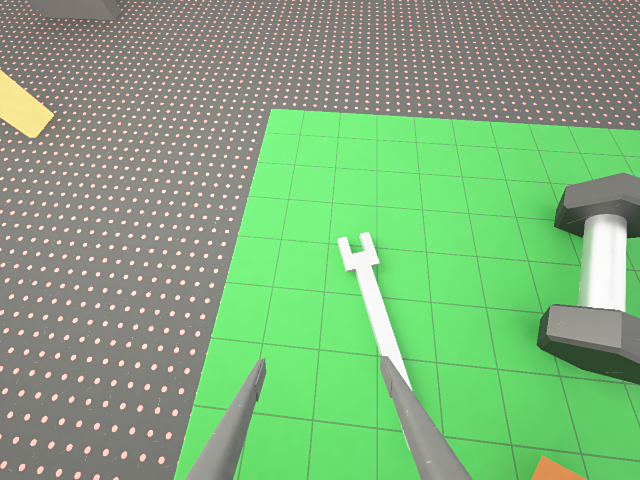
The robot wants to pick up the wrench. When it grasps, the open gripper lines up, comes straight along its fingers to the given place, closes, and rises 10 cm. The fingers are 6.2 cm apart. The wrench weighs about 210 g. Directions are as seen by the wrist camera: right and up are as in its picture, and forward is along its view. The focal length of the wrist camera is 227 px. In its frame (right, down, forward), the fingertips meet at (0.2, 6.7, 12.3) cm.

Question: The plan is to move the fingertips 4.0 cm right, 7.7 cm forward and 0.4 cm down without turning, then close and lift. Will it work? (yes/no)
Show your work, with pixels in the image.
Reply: Open fingertips: (332, 320) and (402, 318)
Their height above the table: 0.8 cm
Way in: clear.
The fingers overlap it by 0.4 cm from their tips.
Width at the pads: 1.5 cm
Once gripped, the pads press on it about 10° from head-on.
Weight: about 210 g
Center of mass: (377, 316)
The pads can hold that.
Answer: yes
